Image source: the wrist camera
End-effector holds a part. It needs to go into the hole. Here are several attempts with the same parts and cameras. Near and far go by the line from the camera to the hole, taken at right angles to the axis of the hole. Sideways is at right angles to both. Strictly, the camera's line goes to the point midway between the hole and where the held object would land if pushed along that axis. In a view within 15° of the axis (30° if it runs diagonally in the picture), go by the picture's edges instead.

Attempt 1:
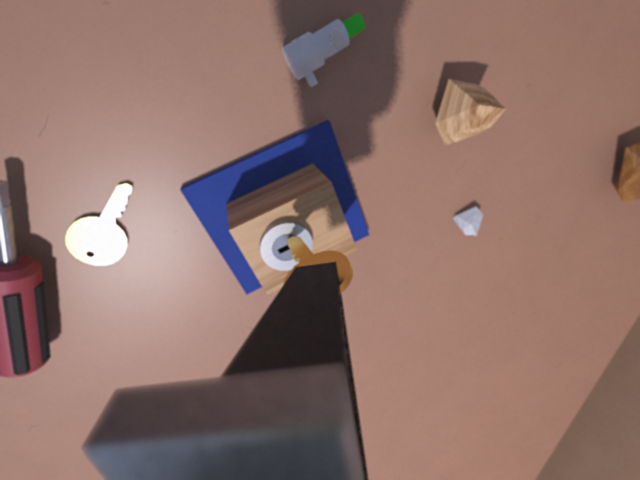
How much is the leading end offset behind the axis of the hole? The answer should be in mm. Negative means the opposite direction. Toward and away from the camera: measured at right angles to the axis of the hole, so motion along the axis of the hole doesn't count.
-3.6

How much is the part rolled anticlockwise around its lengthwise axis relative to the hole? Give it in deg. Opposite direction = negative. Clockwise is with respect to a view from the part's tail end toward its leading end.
2

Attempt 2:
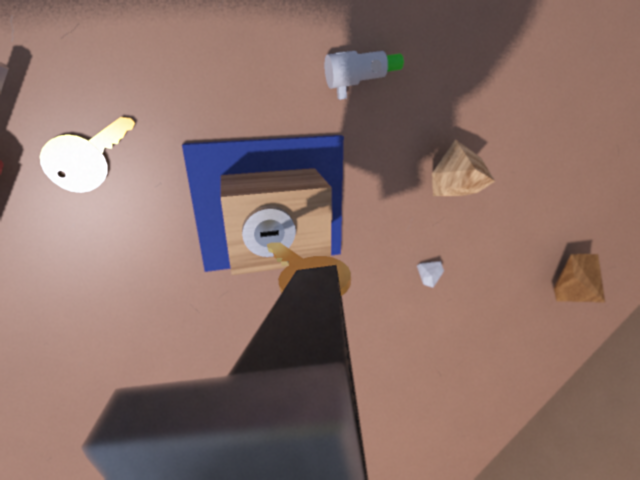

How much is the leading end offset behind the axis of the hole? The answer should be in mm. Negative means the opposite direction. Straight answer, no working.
0.9

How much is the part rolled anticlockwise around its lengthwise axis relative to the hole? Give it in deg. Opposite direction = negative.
7

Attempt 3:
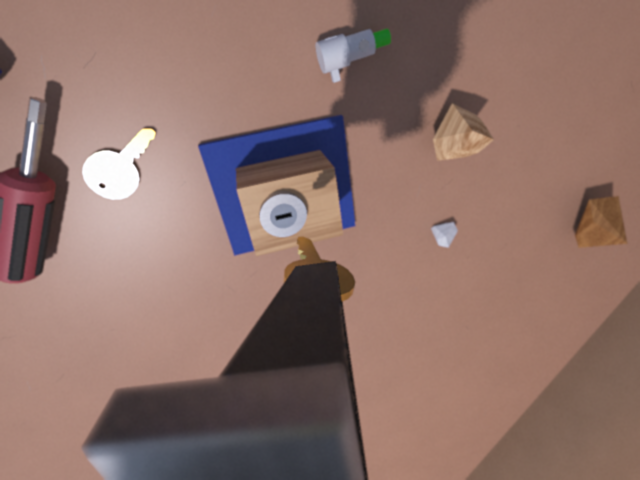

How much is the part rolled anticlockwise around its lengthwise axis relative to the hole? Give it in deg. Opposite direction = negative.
-17

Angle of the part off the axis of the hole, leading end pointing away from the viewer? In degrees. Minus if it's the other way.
2

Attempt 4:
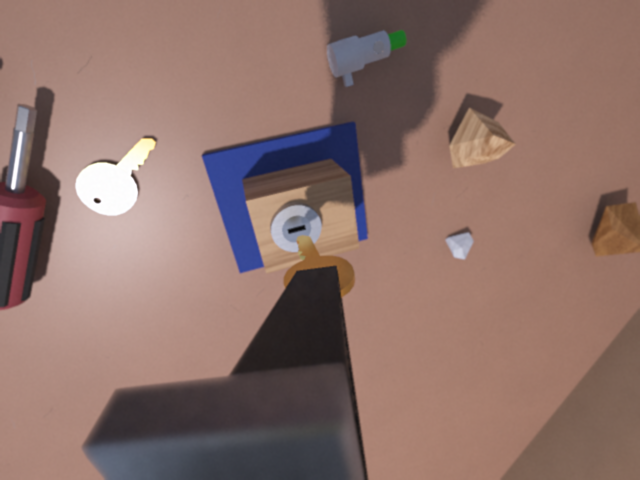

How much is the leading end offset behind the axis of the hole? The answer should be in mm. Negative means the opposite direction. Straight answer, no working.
0.0

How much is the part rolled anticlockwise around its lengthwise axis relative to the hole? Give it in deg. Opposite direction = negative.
0

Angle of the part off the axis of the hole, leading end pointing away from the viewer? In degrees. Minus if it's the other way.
0

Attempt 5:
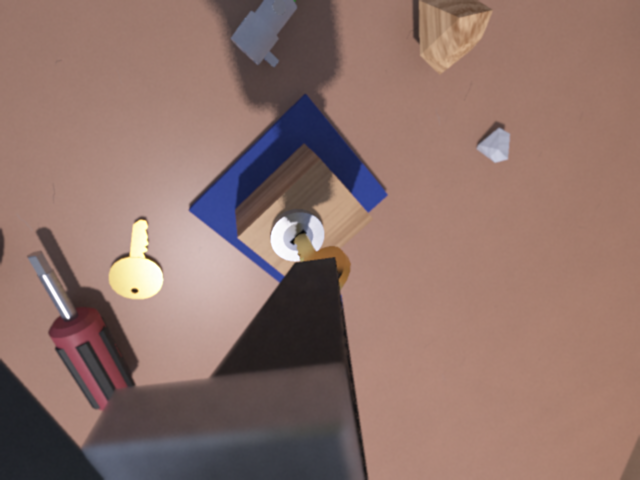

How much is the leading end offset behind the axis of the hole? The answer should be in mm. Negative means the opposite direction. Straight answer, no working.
0.3

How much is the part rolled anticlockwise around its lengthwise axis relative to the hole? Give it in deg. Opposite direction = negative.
-2

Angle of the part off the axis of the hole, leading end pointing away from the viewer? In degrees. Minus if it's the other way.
1

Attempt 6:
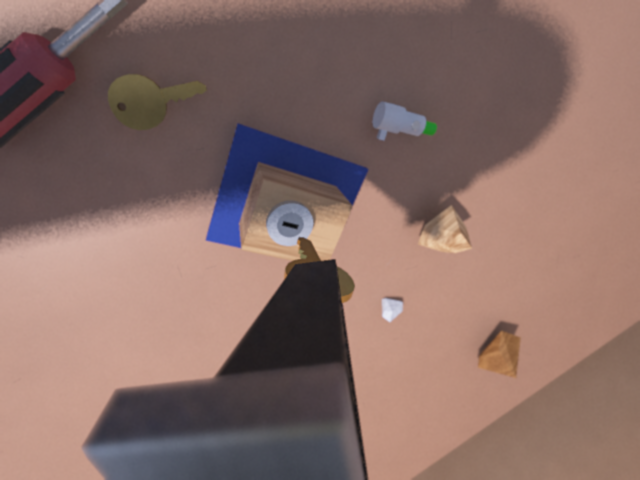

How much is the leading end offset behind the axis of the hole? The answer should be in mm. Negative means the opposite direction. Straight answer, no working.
-3.9

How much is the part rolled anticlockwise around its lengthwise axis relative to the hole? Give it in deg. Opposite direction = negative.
7

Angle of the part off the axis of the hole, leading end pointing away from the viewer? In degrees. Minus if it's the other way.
0

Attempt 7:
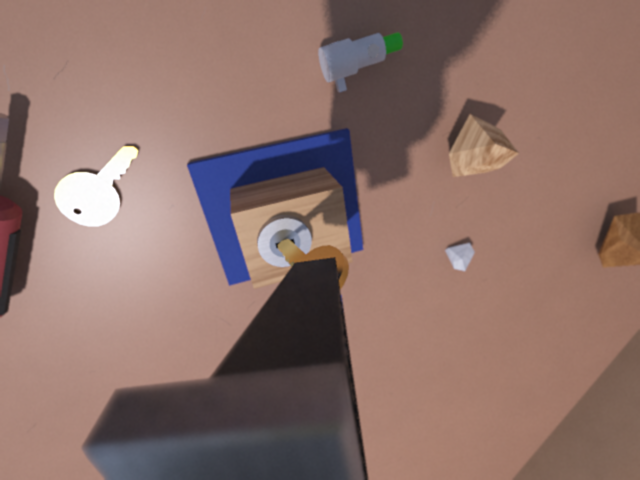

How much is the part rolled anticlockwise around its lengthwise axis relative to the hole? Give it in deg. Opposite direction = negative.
30

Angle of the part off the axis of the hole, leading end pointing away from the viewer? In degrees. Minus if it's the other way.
1

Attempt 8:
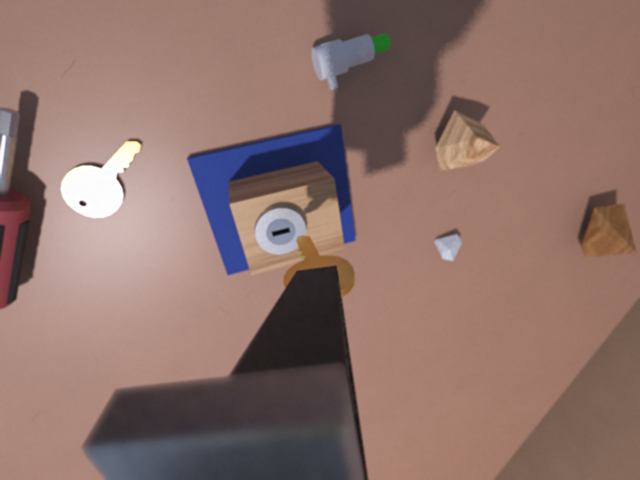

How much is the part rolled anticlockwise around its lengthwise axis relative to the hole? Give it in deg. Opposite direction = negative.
0

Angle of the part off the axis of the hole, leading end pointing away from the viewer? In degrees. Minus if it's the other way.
0
